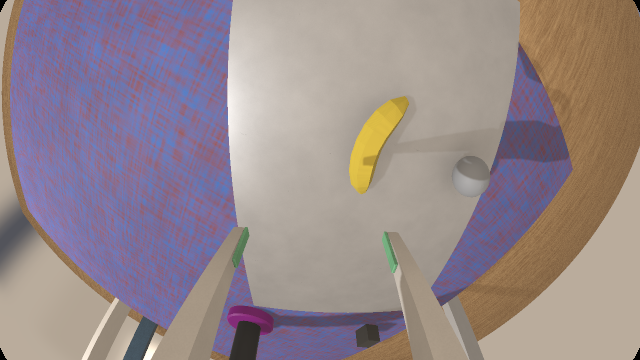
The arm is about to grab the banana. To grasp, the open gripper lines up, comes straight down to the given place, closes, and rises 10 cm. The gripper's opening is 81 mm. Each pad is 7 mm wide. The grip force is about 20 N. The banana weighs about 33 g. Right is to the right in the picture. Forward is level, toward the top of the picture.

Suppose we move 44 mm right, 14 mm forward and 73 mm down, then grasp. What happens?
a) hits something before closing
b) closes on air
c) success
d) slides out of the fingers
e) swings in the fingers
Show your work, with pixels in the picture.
Open fingertips: (321, 162) and (412, 166)
Their height above the table: 28 mm
Way in: clear.
Between the pads: nothing. They close 5 mm short of it.
Answer: b

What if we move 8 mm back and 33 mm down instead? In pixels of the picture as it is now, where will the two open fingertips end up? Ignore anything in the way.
(262, 210) and (371, 214)

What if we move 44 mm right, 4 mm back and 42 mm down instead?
(321, 200) and (421, 202)

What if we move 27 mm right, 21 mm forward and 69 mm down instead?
(301, 156) and (397, 161)

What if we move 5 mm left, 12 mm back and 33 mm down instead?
(256, 214) and (363, 218)
